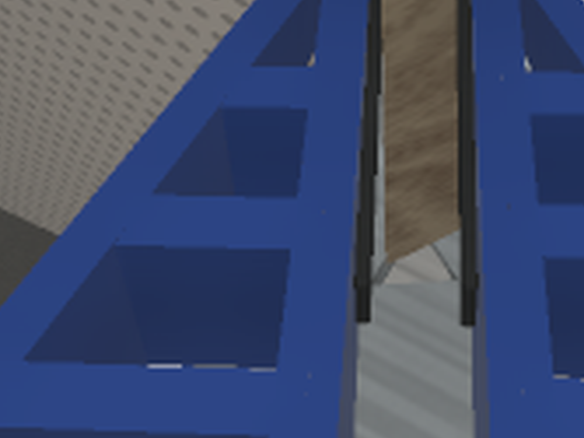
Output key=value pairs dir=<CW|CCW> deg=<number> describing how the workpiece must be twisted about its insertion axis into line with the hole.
dir=CW deg=29

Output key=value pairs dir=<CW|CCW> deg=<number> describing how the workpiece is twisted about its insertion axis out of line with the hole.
dir=CCW deg=29

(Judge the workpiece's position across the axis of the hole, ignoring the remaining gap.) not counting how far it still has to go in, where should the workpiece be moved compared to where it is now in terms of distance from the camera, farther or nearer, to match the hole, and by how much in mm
nearer, 0.7 mm

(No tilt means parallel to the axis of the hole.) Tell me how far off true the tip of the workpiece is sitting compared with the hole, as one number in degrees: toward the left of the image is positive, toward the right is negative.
10°

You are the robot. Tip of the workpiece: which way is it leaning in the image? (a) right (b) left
b

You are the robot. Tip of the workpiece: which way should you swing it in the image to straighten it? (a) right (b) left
a

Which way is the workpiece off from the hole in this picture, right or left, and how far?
Right, 0.8 mm

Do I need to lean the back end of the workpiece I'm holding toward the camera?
Yes.

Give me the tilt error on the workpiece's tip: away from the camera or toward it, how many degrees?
Toward the camera, 4°
